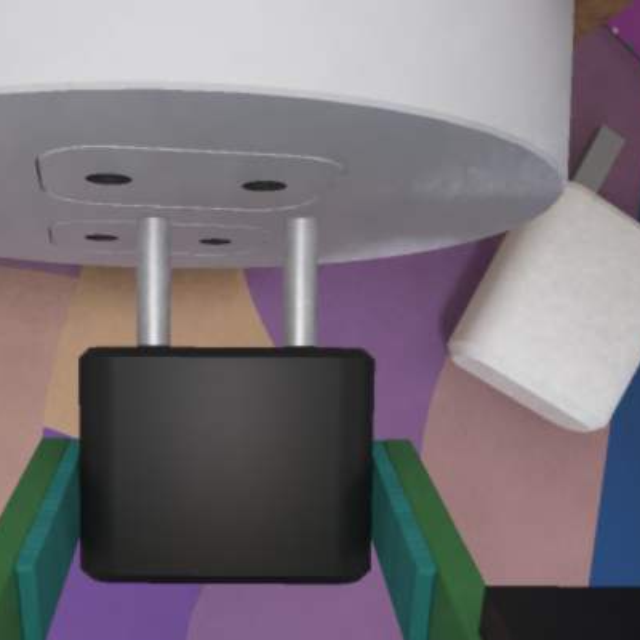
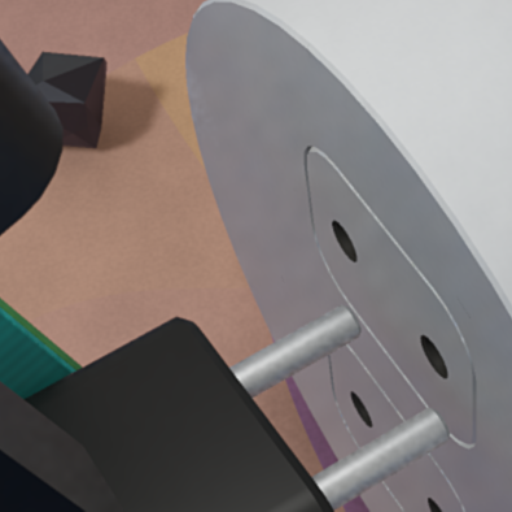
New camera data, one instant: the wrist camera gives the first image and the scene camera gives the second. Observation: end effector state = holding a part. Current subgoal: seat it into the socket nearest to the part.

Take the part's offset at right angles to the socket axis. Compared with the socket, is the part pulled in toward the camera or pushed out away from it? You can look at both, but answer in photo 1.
Pushed out

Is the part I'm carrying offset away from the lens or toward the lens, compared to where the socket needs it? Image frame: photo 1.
It's offset away from the lens.

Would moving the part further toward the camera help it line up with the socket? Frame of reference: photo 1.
Yes

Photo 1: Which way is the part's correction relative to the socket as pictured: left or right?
Left

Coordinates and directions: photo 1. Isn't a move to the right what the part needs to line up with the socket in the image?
No
